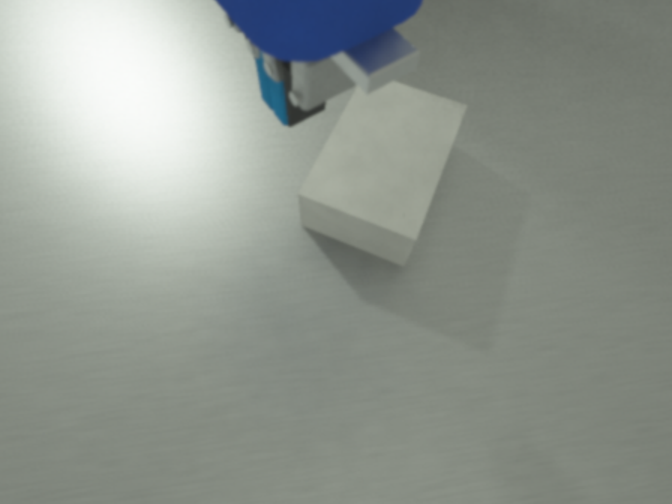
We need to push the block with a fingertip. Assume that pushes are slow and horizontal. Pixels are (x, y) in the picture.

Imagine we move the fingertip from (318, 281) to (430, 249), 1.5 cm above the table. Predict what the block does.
It slides, and turns counterclockwise by about 30° (seen from above).
